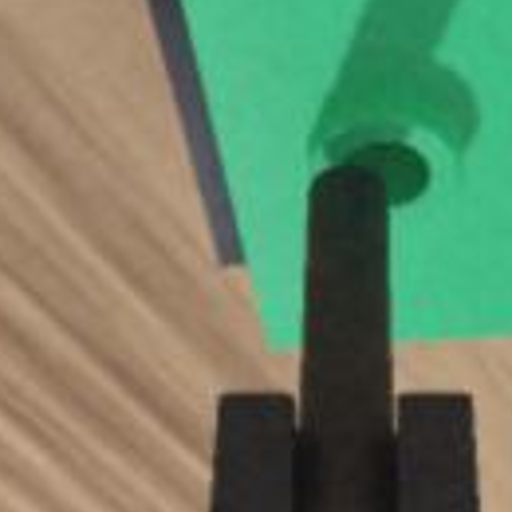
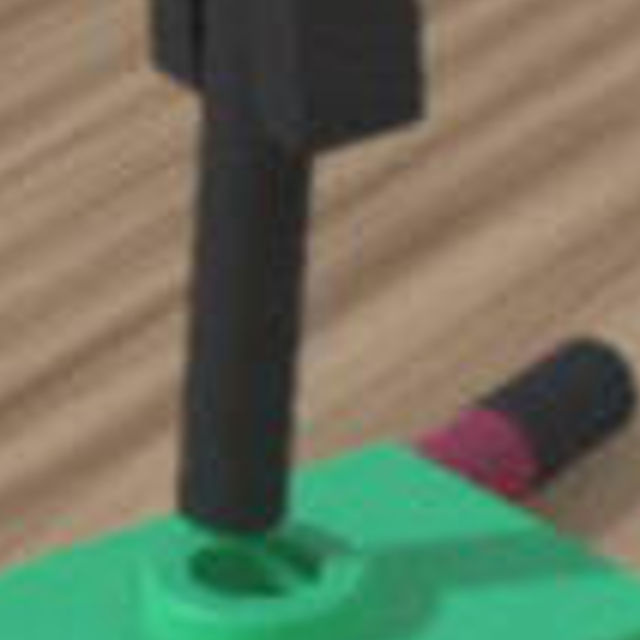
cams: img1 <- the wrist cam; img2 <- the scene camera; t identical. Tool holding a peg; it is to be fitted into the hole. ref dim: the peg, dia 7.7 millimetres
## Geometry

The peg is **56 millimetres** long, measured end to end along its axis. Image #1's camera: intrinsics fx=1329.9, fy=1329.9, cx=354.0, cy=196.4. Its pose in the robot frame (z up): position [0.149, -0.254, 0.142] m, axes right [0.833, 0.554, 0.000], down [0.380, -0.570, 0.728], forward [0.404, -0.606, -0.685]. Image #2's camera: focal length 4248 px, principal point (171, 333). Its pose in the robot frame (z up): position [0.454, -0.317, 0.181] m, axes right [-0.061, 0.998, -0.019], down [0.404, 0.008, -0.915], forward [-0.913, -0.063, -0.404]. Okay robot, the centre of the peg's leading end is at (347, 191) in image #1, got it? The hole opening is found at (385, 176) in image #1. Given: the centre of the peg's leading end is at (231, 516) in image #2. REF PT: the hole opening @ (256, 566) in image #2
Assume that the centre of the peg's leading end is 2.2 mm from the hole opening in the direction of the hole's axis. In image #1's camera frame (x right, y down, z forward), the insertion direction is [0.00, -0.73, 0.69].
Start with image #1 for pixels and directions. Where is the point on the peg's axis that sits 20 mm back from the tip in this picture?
(346, 350)
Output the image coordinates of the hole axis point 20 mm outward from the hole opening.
(388, 343)
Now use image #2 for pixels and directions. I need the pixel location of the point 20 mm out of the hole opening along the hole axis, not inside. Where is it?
(253, 290)
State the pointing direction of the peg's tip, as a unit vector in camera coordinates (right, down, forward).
[-0.06, 0.93, 0.36]
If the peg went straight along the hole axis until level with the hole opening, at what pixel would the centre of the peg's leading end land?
(231, 545)
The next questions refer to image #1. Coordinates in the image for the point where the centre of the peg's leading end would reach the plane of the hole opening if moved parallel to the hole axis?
(348, 175)
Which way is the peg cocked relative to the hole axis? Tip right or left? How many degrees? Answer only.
0°
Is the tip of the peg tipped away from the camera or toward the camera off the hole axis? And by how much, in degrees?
5° away
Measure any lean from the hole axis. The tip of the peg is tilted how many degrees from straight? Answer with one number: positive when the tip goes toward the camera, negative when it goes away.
-5°
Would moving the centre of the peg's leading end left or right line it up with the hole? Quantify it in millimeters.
3.6 mm right
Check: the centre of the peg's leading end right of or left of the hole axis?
left
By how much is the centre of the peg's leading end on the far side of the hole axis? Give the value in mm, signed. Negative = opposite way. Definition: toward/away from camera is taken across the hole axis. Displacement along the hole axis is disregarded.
-0.2
